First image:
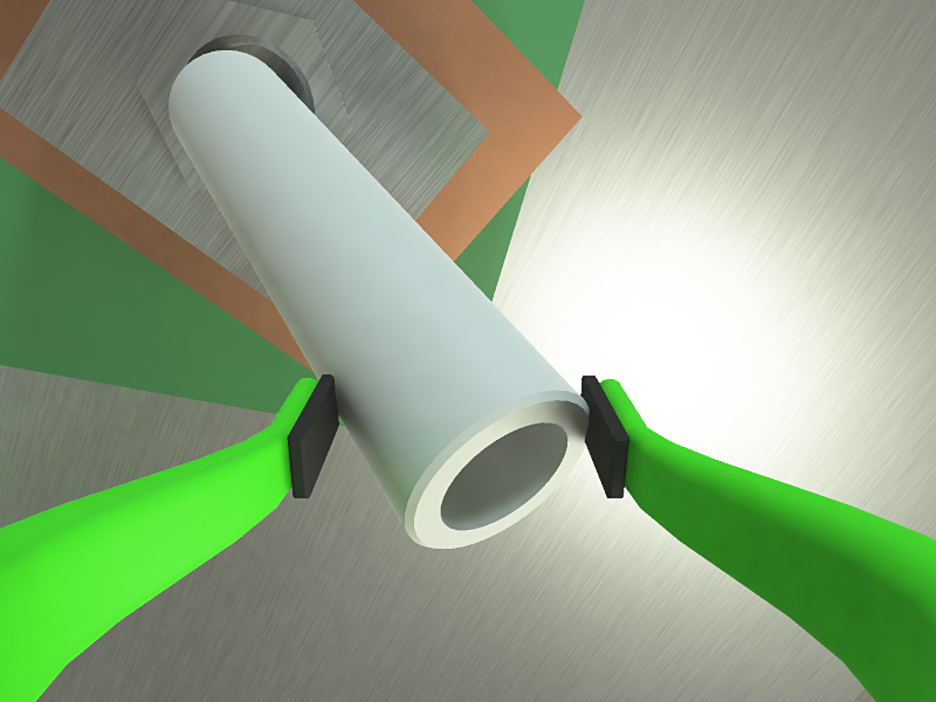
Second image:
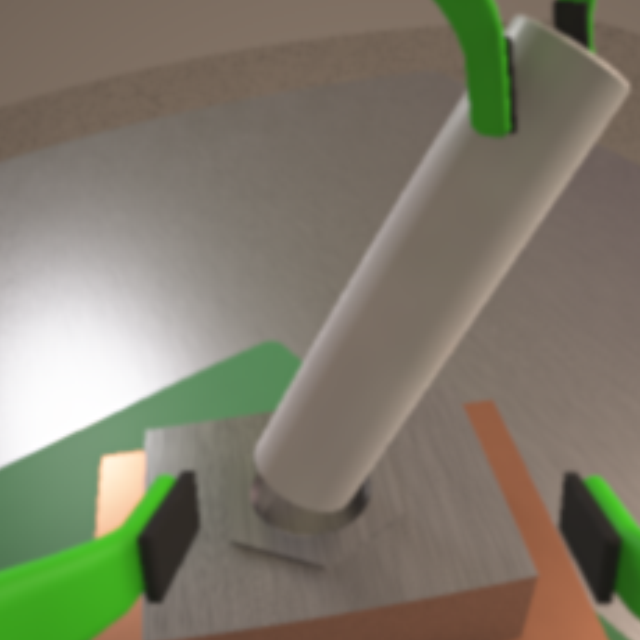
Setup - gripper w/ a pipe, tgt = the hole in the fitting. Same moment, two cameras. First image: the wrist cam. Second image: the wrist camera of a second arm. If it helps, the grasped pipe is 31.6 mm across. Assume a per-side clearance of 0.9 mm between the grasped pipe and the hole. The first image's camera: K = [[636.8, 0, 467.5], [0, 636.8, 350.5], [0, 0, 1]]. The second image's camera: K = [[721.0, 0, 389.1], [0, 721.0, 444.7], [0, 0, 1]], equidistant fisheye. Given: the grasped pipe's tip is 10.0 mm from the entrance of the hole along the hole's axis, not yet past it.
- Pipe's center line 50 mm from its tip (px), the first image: x=294, y=196

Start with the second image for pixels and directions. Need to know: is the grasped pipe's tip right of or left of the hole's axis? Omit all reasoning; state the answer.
Left

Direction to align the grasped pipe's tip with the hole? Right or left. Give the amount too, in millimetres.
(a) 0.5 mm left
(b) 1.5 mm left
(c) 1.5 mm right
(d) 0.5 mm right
c

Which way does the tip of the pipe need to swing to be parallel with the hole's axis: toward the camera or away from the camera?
Away
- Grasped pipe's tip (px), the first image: x=231, y=111
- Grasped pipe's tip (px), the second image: x=303, y=472

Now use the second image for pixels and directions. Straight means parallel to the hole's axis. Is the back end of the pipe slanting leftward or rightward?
It slants rightward.

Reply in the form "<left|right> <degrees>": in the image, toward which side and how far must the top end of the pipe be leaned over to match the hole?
left 31
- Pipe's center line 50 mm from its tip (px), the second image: x=387, y=337
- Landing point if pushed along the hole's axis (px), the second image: x=306, y=495
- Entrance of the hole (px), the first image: x=248, y=107
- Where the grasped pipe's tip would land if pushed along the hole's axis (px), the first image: x=238, y=109
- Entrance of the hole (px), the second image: x=310, y=489
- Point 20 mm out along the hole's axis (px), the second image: x=305, y=441
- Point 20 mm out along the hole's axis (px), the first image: x=233, y=111

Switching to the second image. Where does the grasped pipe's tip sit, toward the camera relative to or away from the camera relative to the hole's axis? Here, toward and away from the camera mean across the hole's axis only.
Toward
